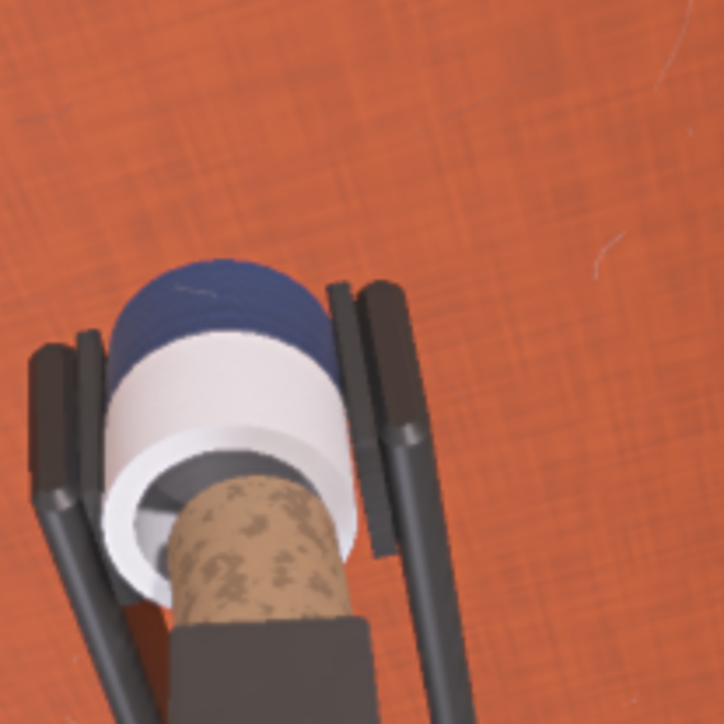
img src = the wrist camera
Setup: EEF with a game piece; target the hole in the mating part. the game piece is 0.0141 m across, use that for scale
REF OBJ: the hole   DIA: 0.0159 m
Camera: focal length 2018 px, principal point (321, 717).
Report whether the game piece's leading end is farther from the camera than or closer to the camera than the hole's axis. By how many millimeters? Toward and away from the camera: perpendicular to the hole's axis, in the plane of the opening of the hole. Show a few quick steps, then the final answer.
Leading end at (252, 543), hole at (230, 525)
Gap along the axis ≈ 0.7 mm
Pushed straight in, it lands at (252, 537)
Its miss has a component of 12.9 px farther from the camera
Scale that way ≈ 9.32 px/mm
Offset = 12.9 / 9.32 = 1.4 mm
=> 1.4 mm farther
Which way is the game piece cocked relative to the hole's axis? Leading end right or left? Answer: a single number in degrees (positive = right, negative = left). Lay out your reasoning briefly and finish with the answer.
Leading end at (252, 543)
10 mm back along its center line: (262, 619)
If it were straight, that would be at (256, 626)
The difference has a component of 6.4 px right
At about 12.71 px/mm, that's 6.4 / 12.71 = 0.5 mm
Its back end leans asin(0.5 / 10) = 3° that way, so its leading end points left
=> -3
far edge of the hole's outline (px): (234, 597)
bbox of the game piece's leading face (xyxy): [173, 478, 331, 605]
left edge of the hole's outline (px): (133, 530)
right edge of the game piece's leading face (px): (331, 537)
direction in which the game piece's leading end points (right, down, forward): [-0.11, -0.66, 0.74]
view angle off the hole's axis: 40°
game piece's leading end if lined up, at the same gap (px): (230, 531)
